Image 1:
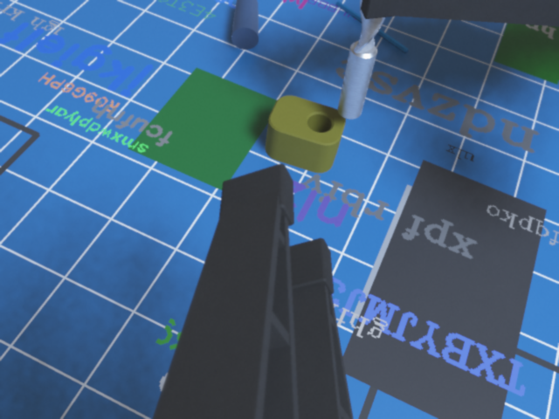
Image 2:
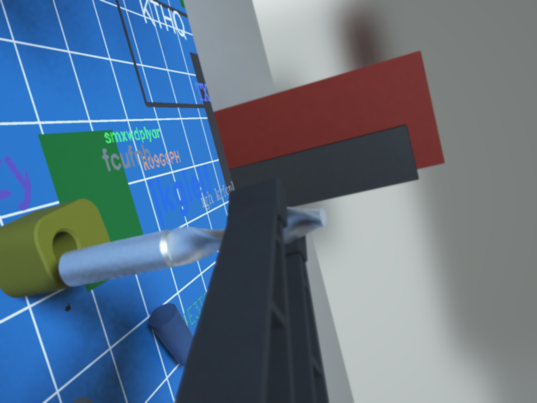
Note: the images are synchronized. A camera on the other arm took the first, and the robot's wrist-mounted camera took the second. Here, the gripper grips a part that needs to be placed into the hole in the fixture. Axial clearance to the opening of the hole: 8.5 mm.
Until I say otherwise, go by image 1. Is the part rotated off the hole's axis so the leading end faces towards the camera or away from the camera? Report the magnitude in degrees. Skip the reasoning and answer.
1° towards
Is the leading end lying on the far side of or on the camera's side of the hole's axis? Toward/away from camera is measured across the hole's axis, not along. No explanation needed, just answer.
far side
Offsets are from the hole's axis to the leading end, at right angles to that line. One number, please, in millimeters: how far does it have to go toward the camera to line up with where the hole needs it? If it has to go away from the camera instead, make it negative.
+3.5 mm
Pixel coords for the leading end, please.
(349, 112)
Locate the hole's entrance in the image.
(319, 122)
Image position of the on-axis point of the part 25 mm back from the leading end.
(358, 74)
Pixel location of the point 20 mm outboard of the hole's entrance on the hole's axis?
(326, 94)
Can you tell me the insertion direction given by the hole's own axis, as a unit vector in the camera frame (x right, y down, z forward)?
[-0.10, 0.56, 0.82]
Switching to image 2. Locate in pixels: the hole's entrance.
(67, 247)
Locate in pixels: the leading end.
(68, 269)
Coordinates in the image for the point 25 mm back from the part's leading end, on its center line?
(131, 256)
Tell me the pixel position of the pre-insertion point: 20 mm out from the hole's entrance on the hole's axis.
(111, 237)
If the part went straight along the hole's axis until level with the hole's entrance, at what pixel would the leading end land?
(49, 273)
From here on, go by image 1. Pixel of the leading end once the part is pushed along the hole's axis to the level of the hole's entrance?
(345, 123)
